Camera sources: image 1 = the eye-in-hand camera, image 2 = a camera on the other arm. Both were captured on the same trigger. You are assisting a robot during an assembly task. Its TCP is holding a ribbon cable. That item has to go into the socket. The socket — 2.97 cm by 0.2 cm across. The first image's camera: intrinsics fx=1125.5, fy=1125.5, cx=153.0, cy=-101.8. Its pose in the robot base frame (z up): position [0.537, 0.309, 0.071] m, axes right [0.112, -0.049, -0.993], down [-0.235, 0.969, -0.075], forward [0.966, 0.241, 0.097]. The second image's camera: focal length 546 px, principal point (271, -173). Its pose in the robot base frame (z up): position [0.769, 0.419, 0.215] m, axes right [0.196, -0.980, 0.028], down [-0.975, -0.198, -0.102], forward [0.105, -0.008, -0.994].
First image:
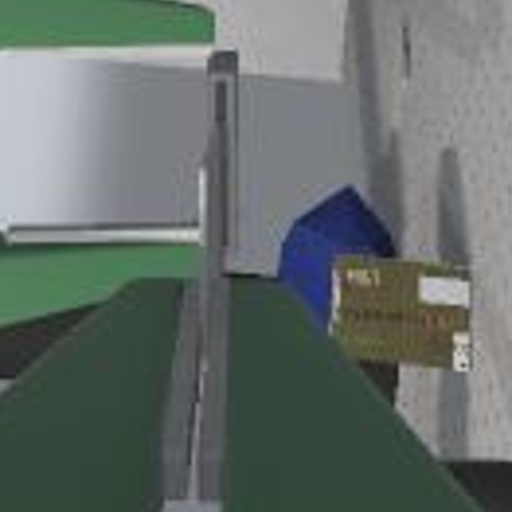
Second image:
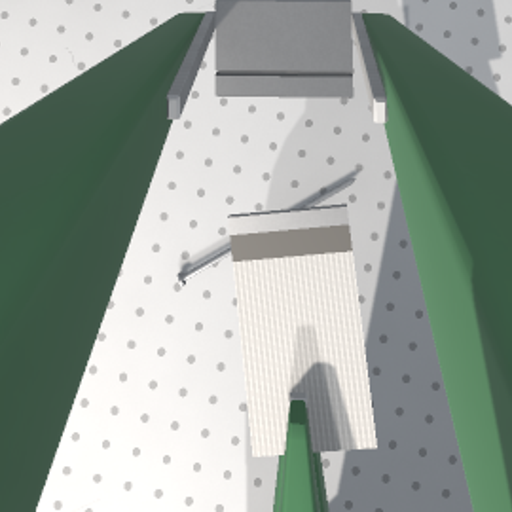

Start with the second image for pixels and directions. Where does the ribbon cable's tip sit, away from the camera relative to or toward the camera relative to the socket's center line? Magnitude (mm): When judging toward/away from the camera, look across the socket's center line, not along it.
0 mm

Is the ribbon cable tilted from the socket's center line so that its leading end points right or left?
Left

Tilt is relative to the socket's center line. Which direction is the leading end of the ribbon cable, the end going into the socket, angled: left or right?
left

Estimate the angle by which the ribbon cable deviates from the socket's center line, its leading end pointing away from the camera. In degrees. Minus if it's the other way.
1

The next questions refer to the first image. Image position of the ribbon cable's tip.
(221, 209)

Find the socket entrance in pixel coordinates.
(222, 164)

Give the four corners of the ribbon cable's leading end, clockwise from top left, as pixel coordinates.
(217, 115), (224, 115), (225, 305), (218, 305)

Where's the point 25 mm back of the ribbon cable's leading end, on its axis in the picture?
(214, 247)

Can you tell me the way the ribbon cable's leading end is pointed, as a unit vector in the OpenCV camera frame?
[0.10, 0.08, 0.99]

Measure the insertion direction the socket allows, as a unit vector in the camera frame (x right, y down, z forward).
[0.08, -0.03, 1.00]

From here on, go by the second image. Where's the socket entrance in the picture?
(284, 93)

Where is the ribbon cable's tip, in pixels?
(287, 210)

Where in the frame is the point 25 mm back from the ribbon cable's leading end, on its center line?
(300, 322)

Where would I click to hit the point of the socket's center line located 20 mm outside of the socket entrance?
(284, 179)

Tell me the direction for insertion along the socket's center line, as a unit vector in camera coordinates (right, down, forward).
[-0.01, -1.00, 0.08]

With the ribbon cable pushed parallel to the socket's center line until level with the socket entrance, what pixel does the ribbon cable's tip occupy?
(286, 92)

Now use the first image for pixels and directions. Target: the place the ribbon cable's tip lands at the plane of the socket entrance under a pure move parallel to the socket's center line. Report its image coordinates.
(224, 161)

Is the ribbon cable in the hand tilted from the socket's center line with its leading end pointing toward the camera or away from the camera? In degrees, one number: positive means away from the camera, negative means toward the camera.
6

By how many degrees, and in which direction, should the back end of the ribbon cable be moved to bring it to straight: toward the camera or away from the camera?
6°, away from the camera
